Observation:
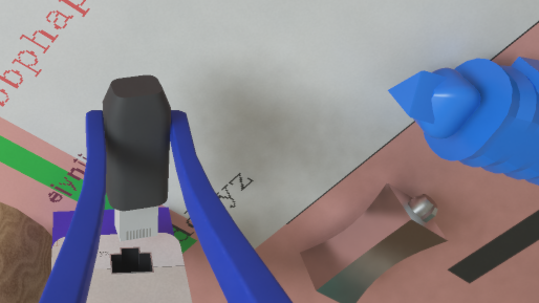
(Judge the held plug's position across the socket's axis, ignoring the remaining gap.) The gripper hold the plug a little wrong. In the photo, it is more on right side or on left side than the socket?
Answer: Right side

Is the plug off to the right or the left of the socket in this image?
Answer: The right

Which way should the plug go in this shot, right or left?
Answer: It should go left.

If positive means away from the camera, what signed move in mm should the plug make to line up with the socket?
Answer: -6.2 mm

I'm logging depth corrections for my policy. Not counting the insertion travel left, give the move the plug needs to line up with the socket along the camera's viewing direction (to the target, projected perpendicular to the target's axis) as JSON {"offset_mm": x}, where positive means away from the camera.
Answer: {"offset_mm": -6.2}

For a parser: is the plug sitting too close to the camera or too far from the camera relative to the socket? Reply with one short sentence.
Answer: It is too far from the camera.

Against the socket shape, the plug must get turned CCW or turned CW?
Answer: CW

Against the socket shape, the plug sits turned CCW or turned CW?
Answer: CCW

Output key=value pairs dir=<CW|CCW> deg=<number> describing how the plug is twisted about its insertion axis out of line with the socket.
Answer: dir=CCW deg=9
